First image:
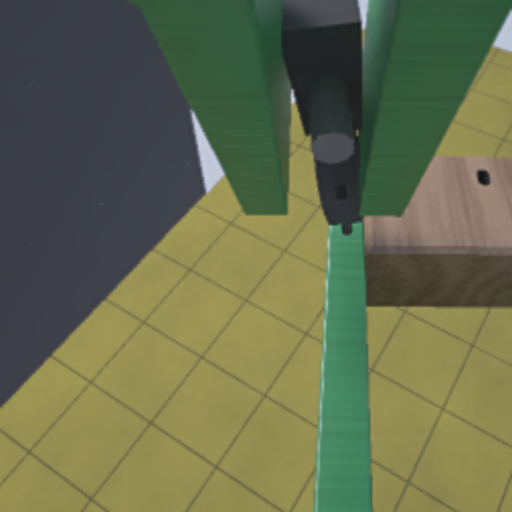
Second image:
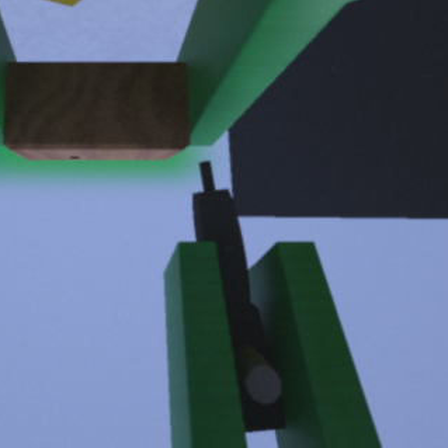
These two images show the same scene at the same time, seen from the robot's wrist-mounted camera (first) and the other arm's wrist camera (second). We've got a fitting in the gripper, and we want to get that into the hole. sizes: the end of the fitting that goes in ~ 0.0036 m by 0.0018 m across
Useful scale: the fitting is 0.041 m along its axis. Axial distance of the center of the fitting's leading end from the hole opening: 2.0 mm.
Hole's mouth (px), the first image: [483, 177]
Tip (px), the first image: [346, 226]
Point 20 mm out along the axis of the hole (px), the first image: [507, 85]
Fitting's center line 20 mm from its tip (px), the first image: [334, 135]
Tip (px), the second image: [204, 162]
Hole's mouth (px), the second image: [74, 157]
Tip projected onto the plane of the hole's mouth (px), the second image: [203, 150]
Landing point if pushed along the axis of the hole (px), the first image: [346, 234]
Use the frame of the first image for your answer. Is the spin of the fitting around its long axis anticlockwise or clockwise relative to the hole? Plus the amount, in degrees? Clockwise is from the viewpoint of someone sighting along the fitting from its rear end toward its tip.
Hard to tell from this view: somewhere between 6 degrees clockwise and 28 degrees anticlockwise. I'd look again from closer, or from another side.
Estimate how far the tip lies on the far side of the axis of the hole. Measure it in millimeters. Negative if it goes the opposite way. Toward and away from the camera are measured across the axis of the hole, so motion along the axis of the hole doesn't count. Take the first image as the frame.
-18.0
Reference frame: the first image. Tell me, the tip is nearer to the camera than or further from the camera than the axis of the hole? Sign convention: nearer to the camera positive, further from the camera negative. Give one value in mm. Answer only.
18.0
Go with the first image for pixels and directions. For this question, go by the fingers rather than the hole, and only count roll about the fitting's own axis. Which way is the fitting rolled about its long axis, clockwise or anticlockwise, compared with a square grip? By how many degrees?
Unclear from this view: probably between 21 degrees clockwise and 12 degrees anticlockwise. I'd look again from closer, or from another side.
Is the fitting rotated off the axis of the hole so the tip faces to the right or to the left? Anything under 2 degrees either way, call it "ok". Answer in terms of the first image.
Right
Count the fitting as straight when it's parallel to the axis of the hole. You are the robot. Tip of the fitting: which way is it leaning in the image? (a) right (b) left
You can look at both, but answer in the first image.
a
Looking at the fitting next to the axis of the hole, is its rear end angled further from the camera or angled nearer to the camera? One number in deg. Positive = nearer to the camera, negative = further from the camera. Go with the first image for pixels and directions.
3
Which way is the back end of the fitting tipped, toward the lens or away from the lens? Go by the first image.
Toward the lens
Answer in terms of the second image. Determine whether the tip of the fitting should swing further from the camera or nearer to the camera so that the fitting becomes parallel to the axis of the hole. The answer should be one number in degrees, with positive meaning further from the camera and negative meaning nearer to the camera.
-1
